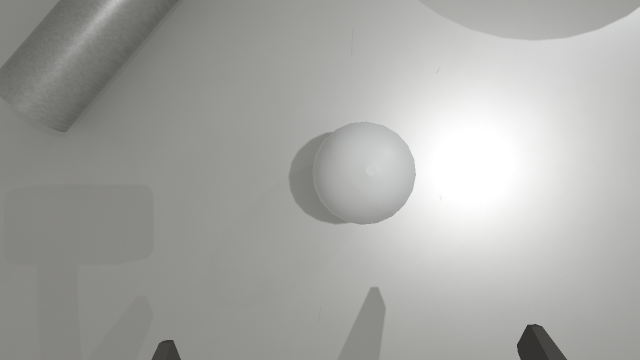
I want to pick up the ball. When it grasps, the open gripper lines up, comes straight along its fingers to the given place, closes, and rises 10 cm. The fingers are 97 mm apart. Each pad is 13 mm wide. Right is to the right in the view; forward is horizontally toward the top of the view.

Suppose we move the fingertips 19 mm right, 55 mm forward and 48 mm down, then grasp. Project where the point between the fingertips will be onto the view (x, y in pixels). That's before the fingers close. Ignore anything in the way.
(386, 159)

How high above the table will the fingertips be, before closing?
27 mm

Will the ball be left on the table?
No

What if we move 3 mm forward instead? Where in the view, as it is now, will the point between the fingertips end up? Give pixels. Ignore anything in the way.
(351, 330)

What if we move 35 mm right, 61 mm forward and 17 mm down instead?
(451, 135)

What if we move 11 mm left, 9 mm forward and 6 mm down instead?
(312, 304)

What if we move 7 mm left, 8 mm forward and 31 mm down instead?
(321, 287)

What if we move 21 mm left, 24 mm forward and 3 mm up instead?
(276, 256)

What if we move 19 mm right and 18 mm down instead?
(404, 322)
